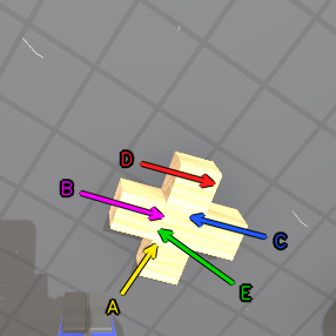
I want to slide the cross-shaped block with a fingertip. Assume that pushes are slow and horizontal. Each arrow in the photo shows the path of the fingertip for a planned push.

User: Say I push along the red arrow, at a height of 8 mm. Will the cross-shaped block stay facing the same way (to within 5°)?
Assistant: No.
